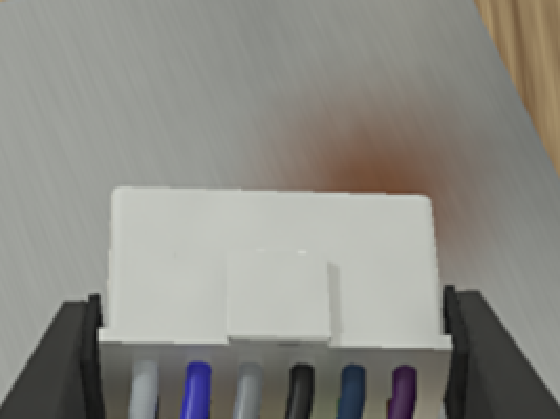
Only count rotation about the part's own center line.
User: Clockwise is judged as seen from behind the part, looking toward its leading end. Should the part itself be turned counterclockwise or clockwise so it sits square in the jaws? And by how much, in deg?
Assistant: 4° counterclockwise
